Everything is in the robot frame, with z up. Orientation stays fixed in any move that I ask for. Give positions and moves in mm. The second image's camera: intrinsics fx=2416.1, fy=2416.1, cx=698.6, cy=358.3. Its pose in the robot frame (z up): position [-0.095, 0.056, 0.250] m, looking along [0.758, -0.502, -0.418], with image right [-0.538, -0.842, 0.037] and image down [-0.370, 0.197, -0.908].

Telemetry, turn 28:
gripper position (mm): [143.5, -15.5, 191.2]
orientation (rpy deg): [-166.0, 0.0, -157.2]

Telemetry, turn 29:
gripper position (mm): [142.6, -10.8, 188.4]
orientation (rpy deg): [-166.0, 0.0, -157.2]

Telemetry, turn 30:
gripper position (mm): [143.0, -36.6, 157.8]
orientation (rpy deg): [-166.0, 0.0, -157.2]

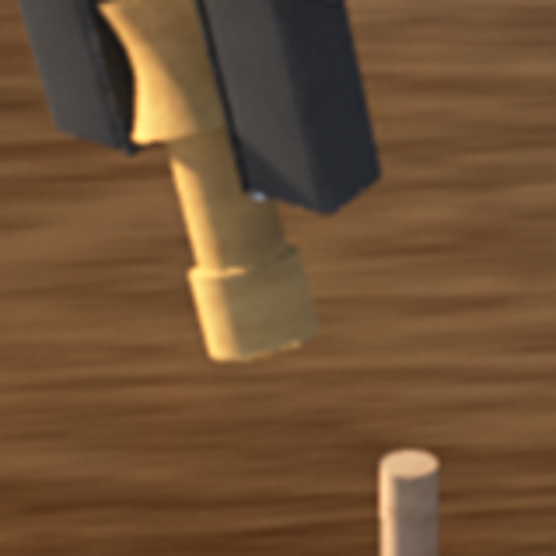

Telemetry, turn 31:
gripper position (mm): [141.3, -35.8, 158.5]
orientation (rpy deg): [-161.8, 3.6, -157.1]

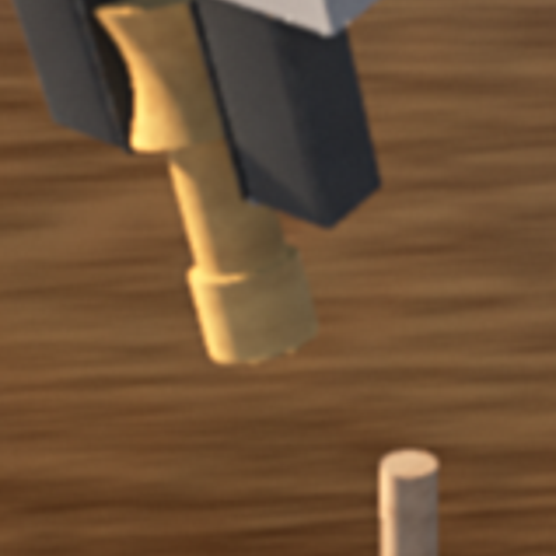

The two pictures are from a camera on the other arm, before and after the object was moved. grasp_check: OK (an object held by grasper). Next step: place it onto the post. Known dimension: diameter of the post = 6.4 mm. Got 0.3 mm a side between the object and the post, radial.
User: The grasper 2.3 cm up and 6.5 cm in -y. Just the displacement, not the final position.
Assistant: [0.0, -65.0, 23.0]
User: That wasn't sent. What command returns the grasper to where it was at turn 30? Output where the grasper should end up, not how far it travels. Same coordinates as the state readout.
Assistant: [143.0, -36.6, 157.8]
